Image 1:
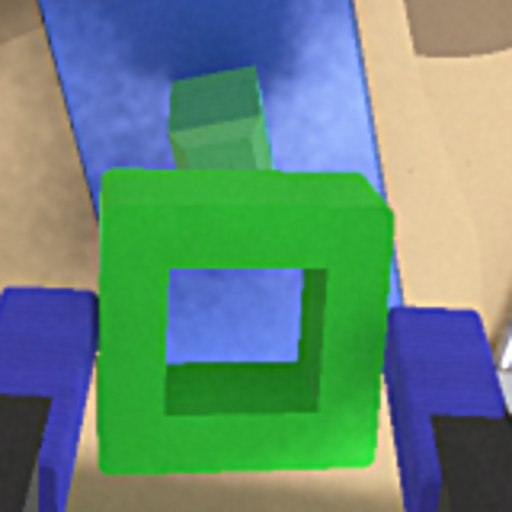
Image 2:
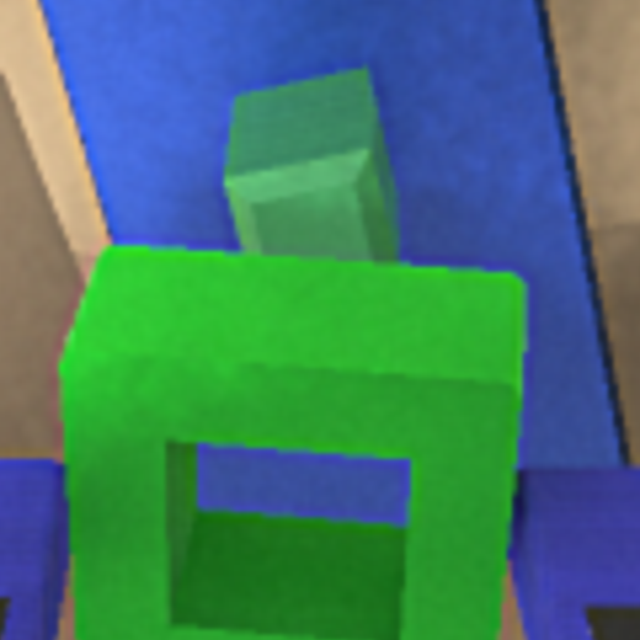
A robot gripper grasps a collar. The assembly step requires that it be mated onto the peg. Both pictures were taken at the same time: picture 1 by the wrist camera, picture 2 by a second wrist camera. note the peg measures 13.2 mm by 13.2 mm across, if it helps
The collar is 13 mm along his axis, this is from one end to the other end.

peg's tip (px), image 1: (224, 172)
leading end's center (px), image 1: (230, 295)
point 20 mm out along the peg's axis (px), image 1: (226, 236)
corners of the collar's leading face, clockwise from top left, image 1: (100, 167), (368, 170), (349, 412), (95, 417)
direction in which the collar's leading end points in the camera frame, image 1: [-0.16, -0.26, 0.95]
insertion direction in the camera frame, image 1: [-0.06, -0.39, 0.92]
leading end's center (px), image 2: (306, 429)
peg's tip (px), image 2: (313, 240)
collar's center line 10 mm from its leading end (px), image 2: (291, 515)
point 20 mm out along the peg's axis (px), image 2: (310, 342)
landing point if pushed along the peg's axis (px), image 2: (311, 239)
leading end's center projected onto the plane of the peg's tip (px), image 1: (225, 174)

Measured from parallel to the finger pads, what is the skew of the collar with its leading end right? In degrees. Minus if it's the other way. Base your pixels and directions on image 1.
-7

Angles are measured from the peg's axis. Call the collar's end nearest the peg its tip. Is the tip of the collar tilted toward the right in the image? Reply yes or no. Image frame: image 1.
no

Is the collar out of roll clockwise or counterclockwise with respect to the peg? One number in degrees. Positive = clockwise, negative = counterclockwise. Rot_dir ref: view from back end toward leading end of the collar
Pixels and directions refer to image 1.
15

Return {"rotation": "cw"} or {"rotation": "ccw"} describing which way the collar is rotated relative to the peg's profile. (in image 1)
{"rotation": "cw"}

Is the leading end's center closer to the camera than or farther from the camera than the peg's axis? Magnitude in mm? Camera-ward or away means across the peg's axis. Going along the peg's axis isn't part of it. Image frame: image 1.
farther, 0.2 mm

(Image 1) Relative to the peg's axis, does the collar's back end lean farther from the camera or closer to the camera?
closer

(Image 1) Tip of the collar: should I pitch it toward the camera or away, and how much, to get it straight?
Toward, 7°
